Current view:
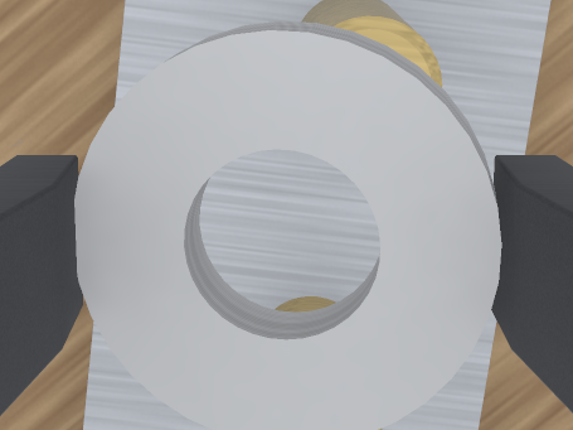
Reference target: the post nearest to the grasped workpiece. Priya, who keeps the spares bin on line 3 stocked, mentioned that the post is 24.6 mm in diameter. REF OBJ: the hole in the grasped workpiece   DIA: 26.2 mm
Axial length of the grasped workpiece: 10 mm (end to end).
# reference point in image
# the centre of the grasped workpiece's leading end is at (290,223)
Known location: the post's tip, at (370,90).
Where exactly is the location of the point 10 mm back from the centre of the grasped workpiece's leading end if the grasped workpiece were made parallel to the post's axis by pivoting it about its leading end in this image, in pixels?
(291,245)
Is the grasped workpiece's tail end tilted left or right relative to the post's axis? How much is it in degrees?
8.1 deg left
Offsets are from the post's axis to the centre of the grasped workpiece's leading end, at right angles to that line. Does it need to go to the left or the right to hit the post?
right
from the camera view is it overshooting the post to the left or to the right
to the left
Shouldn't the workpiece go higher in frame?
Yes
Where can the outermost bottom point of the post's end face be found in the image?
(369,150)
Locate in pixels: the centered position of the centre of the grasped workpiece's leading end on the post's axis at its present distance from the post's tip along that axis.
(390,131)
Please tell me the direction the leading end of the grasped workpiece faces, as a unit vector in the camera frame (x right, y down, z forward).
[0.14, -0.20, 0.97]
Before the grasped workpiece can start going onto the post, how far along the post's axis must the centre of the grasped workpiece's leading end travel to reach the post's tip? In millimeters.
Hard to tell when looking along the axis: roughly 30 to 50 mm. A side view would settle it.
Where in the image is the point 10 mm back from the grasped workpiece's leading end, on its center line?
(281,246)
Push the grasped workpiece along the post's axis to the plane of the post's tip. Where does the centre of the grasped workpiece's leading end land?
(288,167)
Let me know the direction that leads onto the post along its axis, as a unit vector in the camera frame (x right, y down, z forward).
[0.00, -0.19, 0.98]
